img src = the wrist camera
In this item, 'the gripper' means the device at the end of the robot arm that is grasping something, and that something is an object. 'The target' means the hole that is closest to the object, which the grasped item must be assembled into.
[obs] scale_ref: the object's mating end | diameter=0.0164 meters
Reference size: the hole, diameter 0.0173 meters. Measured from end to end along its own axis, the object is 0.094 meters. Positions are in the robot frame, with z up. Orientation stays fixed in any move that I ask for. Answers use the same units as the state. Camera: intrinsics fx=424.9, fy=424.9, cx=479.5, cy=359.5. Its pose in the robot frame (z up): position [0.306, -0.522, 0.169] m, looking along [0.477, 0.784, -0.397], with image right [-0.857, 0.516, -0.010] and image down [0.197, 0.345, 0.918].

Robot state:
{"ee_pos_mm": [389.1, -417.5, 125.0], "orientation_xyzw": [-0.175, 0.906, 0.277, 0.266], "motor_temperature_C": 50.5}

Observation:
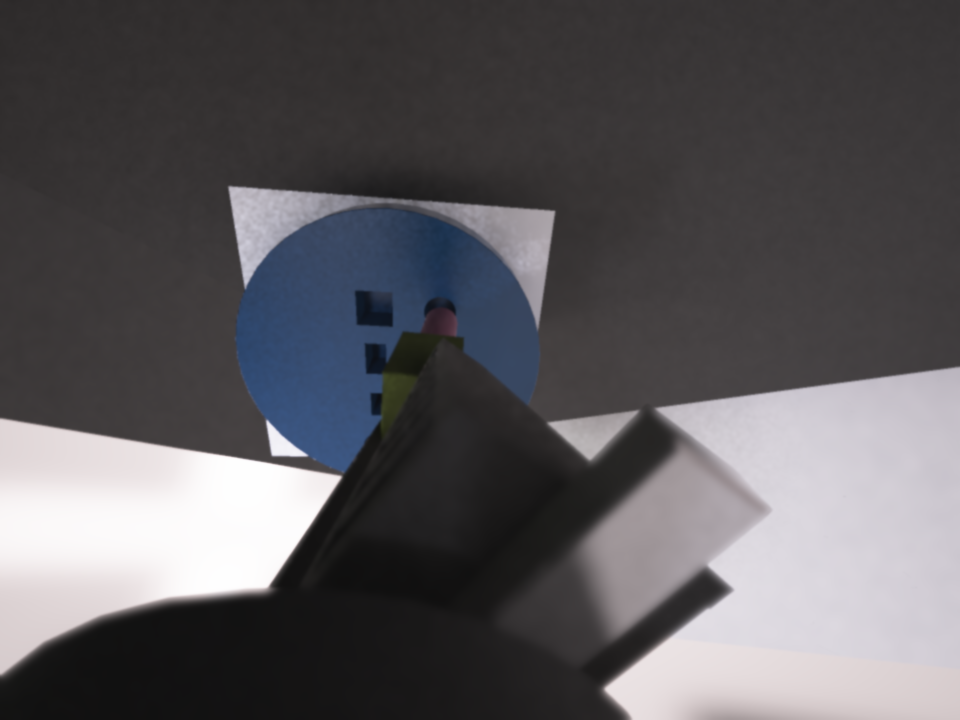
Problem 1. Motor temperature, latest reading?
50.5 C

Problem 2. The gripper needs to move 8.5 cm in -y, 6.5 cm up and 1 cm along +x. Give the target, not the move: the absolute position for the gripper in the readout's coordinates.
[399.1, -502.5, 190.0]
